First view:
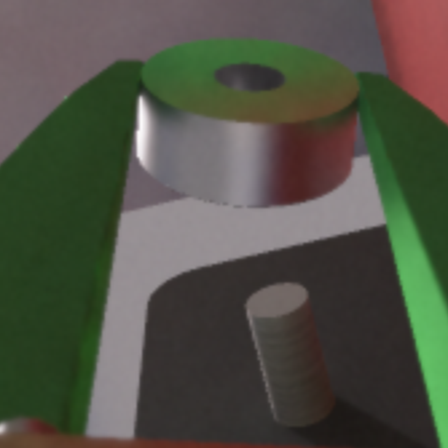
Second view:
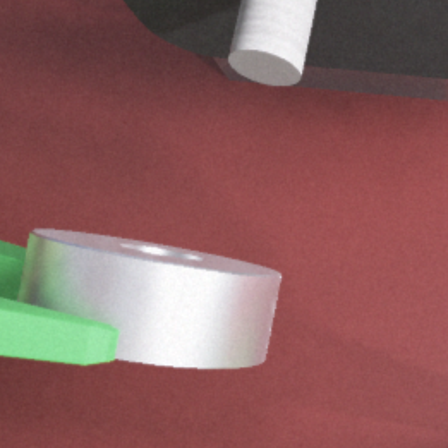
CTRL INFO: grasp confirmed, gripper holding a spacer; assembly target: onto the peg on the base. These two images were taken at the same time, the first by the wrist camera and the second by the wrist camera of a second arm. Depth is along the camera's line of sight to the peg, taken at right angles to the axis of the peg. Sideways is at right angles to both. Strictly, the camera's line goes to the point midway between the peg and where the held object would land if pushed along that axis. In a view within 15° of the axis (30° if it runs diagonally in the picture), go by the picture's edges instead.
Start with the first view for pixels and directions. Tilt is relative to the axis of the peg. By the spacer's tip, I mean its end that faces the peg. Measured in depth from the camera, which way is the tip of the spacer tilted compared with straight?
Away from the camera

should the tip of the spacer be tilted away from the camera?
no

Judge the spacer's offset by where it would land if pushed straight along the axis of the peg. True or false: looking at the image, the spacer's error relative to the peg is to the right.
True

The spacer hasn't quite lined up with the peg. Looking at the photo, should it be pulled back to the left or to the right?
It should be pulled back to the left.

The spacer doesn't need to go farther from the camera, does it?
Yes, it does.

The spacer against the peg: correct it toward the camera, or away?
away

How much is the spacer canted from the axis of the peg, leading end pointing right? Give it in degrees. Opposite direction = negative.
-16.2
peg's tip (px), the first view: (276, 300)
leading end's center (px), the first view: (244, 154)
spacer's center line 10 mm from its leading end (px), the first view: (248, 93)
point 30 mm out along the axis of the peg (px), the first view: (233, 128)
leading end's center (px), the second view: (162, 252)
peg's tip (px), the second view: (265, 68)
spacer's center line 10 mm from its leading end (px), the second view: (149, 322)
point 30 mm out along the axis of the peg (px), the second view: (222, 264)
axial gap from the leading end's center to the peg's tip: 28.8 mm
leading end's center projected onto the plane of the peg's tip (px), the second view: (206, 67)
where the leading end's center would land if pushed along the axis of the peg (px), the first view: (288, 327)

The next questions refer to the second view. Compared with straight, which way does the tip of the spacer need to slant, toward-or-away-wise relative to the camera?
Away from the camera
